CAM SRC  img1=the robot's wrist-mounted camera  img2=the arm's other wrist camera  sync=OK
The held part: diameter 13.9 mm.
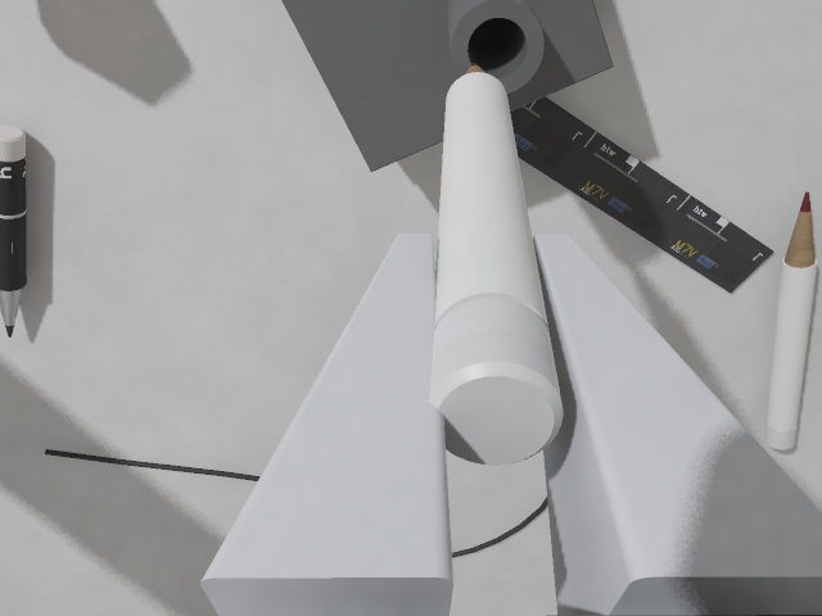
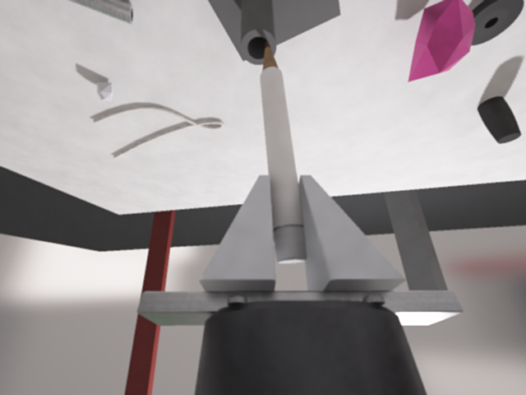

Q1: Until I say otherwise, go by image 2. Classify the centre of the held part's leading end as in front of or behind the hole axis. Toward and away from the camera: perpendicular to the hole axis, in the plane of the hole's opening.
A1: in front
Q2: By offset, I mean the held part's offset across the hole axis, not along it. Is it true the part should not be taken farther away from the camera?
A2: No
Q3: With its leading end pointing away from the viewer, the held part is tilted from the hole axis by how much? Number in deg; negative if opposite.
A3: 0
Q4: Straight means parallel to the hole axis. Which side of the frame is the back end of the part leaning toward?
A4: Right
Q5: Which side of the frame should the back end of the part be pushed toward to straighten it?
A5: Left
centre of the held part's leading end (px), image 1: (474, 65)
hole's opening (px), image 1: (497, 48)
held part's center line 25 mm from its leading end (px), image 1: (476, 93)
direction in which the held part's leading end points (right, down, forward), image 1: [0.06, -0.54, 0.84]
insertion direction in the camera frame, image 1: [0.02, -0.54, 0.84]
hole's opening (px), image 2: (258, 48)
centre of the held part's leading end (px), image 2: (267, 41)
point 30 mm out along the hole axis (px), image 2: (259, 80)
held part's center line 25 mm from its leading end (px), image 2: (270, 68)
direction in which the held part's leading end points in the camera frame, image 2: [-0.07, -0.92, 0.38]
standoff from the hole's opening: 0 mm
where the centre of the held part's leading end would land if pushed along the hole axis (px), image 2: (267, 41)
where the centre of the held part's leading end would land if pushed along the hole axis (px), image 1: (474, 65)
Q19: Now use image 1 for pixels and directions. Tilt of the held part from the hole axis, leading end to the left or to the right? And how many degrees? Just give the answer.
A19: right, 2°
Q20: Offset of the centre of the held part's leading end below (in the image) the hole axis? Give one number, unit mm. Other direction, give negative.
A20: 4
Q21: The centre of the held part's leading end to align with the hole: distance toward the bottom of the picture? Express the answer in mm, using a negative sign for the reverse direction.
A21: -4
